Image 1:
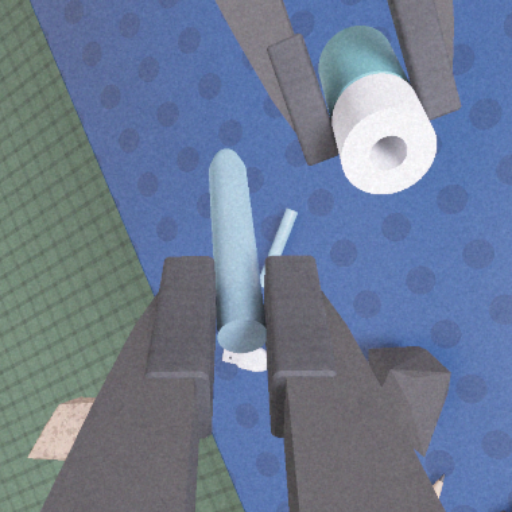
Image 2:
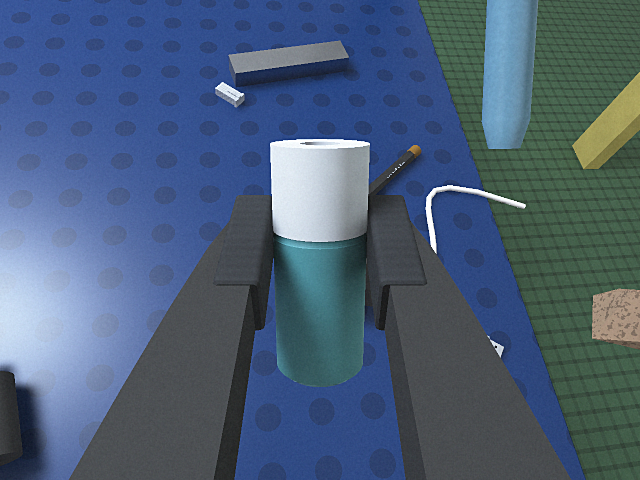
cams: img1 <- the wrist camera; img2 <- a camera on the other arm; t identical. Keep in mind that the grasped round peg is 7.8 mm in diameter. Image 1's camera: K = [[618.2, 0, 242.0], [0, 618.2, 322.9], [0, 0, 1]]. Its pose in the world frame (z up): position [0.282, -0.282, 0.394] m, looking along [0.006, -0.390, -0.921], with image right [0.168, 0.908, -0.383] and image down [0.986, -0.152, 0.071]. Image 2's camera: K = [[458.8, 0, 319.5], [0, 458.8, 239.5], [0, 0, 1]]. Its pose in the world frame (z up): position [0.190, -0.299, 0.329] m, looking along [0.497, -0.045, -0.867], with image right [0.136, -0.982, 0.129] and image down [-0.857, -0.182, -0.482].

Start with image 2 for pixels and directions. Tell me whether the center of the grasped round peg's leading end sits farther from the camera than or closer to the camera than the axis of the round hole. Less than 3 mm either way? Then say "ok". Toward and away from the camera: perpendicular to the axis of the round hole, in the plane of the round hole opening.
closer
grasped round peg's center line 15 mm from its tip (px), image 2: (509, 57)
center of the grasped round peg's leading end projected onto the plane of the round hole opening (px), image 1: (226, 159)

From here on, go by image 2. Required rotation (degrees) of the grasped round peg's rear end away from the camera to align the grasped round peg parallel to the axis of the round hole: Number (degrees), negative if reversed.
-2.9

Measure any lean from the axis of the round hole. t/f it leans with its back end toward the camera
false

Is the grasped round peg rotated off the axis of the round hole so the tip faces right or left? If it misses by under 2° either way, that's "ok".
right
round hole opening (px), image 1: (388, 153)
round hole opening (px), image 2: (320, 143)
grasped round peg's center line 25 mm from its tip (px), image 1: (232, 230)
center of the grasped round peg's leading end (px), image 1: (226, 159)
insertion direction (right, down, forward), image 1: [-0.01, -0.69, 0.73]
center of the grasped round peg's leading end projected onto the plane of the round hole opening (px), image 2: (503, 150)
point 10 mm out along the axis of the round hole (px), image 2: (320, 91)
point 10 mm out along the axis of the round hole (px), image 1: (397, 177)
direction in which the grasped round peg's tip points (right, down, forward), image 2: [0.04, 0.97, 0.24]
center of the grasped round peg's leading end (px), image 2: (504, 148)
